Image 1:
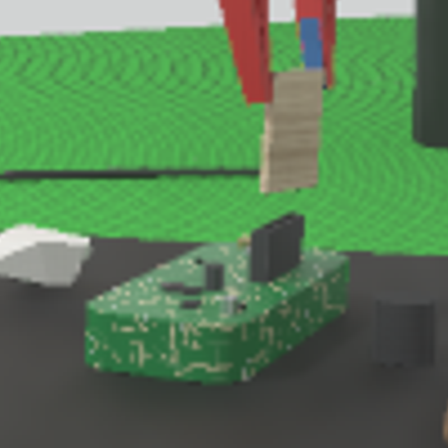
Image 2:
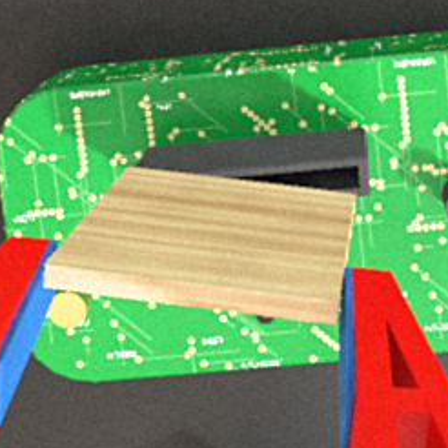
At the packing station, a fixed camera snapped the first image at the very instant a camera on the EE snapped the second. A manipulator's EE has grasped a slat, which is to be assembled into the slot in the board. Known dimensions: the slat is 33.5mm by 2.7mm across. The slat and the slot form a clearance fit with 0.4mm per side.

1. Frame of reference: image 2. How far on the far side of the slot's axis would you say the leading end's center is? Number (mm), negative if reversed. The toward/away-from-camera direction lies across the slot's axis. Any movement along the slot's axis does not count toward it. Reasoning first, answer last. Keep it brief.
Image 2: leading end at [240, 188], slot at [248, 187]
Image 1: leading end at [288, 190], slot at [277, 222]
Let g be the gap along the axis, d the offset away from image 2's camera, and s the offset to the right in image 2
s ≈ -1.1 mm
In image 2 it looks 0.6 mm out along the axis: 0.32 g + 0.95 d + 0.01 s = 0.6
In image 1 it looks 10.5 mm out along the axis: 0.98 g + 0.11 d - 0.14 s = 10.5
Solving: g = 10.9 mm, d = -3.0 mm
Final answer: -3.0

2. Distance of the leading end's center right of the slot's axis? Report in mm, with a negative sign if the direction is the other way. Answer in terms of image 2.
-1.1

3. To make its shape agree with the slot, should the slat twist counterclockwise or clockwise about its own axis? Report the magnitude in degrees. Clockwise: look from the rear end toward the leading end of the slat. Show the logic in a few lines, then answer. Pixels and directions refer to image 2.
Across its leading end, its midline runs from [127, 175] to [355, 202]
Matched to the slot, that would run from [127, 197] to [355, 180]
So it's rolled about 12° clockwise
Final answer: Counterclockwise, 12°

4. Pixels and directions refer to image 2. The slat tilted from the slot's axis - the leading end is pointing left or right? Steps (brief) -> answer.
Leading end at [240, 188]
30 mm back along its center line: [203, 264]
If it were straight, that would be at [216, 268]
The difference has a component of 13.5 px left
At about 8.35 px/mm, that's 13.5 / 8.35 = 1.6 mm
Its rear end leans asin(1.6 / 30) = 3° that way, so its leading end points right
Final answer: Right
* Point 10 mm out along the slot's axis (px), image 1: [279, 191]
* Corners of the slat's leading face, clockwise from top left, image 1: [259, 193], [309, 185], [316, 186], [266, 194]
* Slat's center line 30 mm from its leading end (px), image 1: [294, 98]
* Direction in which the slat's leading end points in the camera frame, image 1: [-0.07, 1.00, -0.01]
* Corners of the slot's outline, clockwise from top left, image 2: [137, 185], [358, 165], [360, 188], [140, 208]
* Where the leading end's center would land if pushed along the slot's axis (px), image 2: [246, 166]
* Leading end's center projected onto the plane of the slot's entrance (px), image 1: [287, 223]
